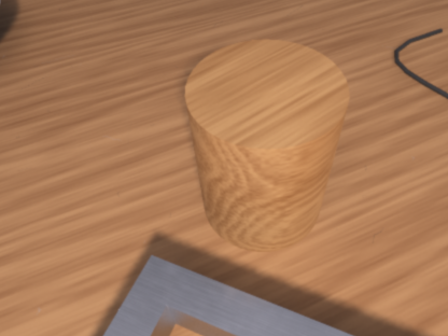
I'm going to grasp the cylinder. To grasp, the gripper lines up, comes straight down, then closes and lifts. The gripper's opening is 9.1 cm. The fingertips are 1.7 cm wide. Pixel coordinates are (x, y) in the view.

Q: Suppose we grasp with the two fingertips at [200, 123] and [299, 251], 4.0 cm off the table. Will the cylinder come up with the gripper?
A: Yes
